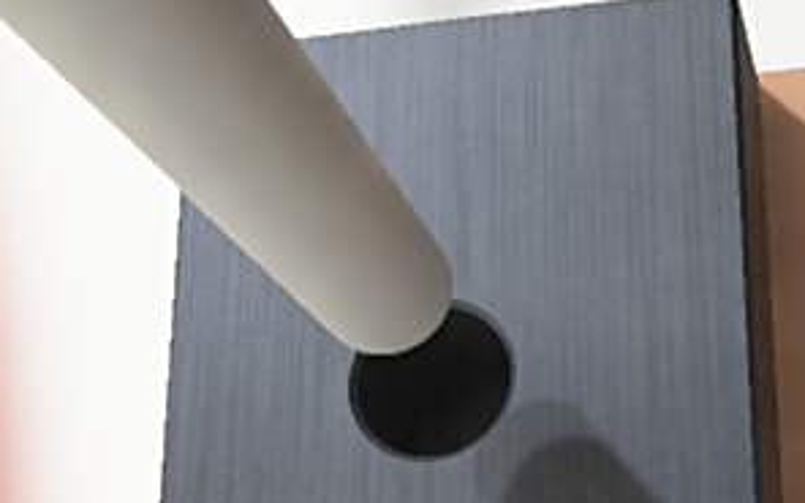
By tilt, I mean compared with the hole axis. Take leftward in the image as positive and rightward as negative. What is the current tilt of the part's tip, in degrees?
5°

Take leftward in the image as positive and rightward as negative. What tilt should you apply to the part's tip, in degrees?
-5°

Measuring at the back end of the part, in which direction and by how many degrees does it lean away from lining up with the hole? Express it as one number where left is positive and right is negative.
-5°

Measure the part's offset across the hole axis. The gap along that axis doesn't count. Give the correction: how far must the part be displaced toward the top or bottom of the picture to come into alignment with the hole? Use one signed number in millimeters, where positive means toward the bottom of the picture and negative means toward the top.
+3 mm

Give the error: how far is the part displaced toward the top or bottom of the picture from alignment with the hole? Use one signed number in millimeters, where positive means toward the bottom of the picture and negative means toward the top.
-3 mm

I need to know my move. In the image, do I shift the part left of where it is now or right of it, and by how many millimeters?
Left of it, 1 mm

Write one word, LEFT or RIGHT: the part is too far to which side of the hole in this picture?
RIGHT

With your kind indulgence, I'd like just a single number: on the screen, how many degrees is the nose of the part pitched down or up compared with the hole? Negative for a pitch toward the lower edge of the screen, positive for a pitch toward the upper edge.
+5°
